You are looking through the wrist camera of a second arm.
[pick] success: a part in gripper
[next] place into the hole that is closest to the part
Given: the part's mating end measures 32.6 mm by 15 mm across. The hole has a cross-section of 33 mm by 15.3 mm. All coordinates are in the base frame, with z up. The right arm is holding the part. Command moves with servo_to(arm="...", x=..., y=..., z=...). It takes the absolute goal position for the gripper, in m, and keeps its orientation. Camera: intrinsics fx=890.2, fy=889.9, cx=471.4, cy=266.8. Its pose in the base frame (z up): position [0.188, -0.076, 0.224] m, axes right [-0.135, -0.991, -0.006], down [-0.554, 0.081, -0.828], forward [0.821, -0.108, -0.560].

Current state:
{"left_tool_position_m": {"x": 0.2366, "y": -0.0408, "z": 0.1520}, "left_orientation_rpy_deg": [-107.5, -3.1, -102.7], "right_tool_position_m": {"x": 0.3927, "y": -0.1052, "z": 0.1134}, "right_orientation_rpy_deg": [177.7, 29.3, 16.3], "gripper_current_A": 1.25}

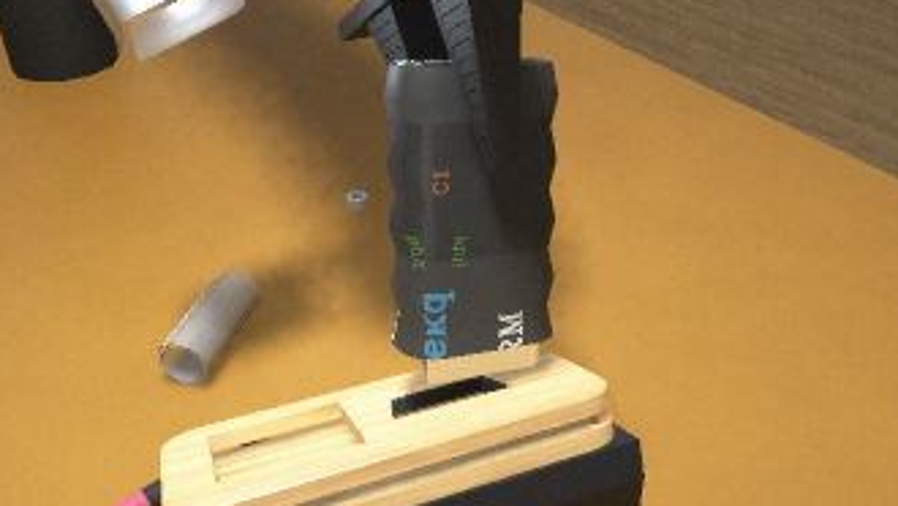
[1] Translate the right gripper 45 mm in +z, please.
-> servo_to(arm="right", x=0.3927, y=-0.1052, z=0.1584)
